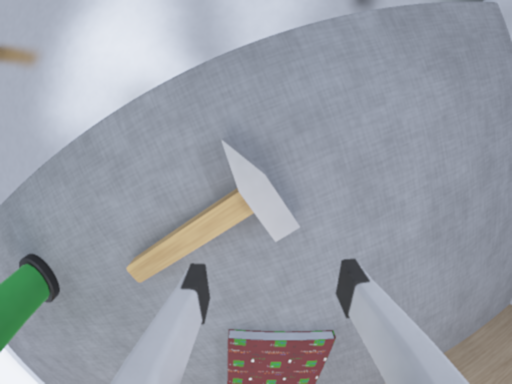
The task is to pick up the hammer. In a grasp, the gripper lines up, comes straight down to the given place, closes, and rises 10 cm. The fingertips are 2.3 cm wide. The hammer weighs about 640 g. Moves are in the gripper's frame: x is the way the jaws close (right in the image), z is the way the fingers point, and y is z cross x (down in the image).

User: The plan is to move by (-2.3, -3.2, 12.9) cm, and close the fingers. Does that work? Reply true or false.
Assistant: true

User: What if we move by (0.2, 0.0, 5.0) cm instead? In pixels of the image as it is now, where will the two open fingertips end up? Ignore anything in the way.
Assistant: (221, 242) and (320, 239)

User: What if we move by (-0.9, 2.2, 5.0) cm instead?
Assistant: (209, 266) and (304, 265)

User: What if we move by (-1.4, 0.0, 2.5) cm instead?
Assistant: (194, 259) and (307, 257)

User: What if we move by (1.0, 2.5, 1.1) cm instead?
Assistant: (229, 302) and (341, 297)
